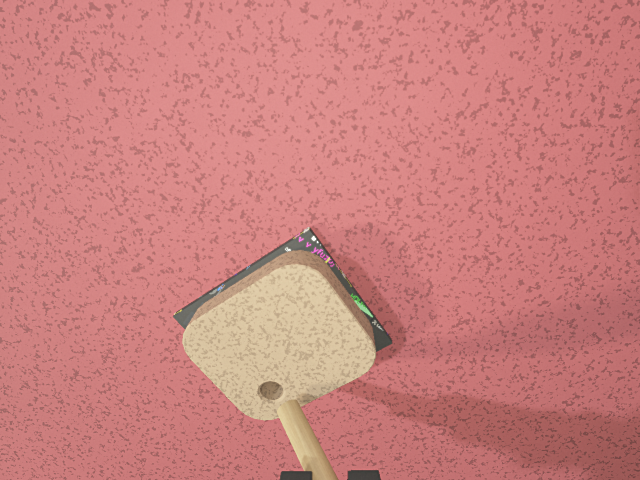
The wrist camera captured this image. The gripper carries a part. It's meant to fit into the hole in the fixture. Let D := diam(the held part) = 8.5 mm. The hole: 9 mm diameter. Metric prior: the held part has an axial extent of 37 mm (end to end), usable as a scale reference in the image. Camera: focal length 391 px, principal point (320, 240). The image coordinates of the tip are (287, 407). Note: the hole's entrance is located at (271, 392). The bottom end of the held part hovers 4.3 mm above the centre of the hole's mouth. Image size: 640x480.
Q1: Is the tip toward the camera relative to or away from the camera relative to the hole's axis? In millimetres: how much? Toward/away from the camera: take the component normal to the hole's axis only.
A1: Away, 2 mm
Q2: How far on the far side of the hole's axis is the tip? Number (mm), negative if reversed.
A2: 2
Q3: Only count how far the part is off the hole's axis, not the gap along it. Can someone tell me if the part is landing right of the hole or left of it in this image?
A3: It's landing right of it.
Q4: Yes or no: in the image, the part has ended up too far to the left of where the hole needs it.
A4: No
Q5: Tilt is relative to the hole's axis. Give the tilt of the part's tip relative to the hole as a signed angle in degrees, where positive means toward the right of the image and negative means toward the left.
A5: -33°
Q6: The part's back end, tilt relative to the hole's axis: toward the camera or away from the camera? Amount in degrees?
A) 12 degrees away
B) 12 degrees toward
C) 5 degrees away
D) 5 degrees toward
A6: A
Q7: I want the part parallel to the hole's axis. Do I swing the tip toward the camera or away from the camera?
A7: Away
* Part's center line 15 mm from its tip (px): (305, 444)
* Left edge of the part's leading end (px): (276, 411)
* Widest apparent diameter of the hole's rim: 24 px
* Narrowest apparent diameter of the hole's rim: 18 px
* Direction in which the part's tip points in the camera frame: [-0.48, -0.56, 0.68]
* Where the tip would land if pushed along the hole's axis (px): (288, 398)
